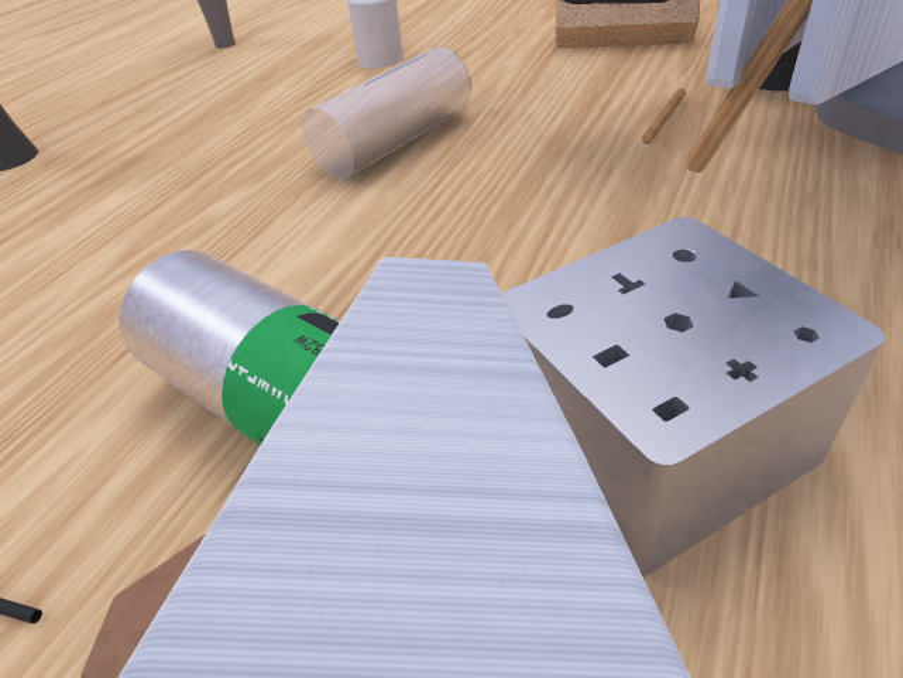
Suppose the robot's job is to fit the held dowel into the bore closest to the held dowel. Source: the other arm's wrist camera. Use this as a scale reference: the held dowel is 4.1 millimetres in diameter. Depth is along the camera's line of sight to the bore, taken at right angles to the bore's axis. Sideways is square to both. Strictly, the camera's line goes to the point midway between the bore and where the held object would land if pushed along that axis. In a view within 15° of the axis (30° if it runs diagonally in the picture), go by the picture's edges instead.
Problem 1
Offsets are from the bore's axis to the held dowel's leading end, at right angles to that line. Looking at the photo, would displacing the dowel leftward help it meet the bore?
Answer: No
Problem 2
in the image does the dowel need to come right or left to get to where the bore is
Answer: right
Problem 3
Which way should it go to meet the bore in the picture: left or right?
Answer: Right
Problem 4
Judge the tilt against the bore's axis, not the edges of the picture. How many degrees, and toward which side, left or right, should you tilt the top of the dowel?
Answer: 19.8 degrees, left
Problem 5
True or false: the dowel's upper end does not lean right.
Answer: false
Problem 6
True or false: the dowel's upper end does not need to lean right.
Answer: true
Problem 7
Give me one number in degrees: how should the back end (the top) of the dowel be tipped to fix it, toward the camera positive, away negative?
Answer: -6.6°
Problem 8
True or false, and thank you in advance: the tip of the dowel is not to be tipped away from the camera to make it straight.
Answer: True
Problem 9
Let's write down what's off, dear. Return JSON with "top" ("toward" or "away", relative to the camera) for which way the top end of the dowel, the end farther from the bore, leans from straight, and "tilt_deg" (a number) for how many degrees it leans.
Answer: {"top": "toward", "tilt_deg": 6.6}
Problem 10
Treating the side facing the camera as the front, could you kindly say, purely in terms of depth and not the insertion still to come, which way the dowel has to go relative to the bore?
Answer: Toward the front
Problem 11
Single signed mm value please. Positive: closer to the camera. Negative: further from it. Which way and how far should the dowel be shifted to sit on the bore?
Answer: 3
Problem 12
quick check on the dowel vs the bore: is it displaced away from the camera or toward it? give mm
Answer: away from the camera, 3 mm
